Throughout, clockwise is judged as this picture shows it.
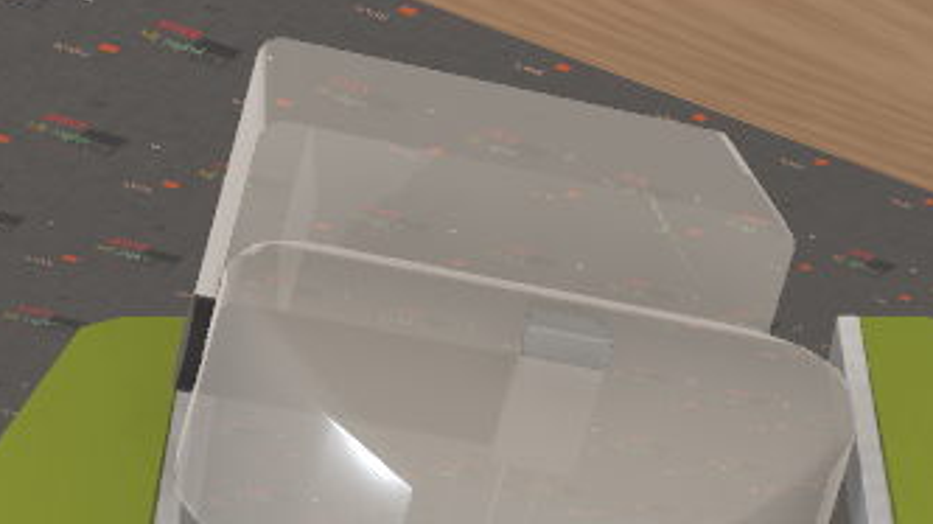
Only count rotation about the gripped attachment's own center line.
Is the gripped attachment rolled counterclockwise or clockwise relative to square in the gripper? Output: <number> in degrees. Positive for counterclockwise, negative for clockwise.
-15

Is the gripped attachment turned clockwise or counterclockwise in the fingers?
Clockwise
